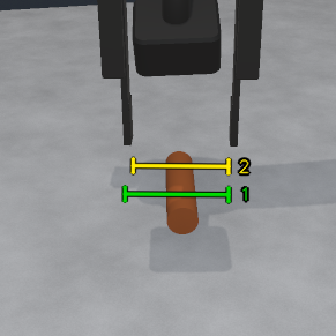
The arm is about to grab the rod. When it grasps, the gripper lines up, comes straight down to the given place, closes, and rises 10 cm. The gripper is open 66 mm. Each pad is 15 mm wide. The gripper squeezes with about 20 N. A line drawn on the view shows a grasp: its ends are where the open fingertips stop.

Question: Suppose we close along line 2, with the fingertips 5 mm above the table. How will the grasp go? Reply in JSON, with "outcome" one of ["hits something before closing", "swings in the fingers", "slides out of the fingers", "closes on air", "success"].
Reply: {"outcome": "success"}
